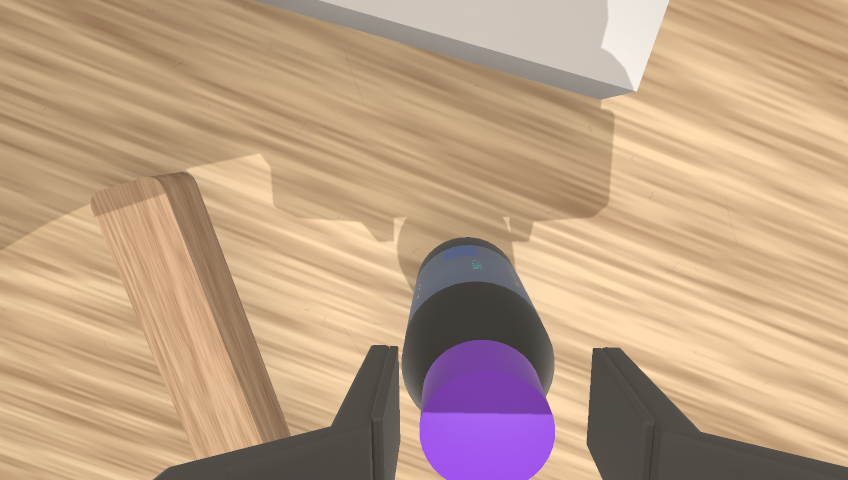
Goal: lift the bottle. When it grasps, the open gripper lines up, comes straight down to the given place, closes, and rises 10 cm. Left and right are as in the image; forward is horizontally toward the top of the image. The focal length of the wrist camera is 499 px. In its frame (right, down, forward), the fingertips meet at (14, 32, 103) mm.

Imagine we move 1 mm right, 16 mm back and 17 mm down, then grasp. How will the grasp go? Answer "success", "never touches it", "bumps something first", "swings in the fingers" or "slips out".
success

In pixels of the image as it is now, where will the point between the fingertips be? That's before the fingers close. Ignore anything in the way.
(487, 417)

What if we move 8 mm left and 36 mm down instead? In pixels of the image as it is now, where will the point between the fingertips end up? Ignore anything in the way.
(452, 328)

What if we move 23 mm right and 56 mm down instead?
(548, 306)

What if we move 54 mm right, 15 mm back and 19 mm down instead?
(702, 414)
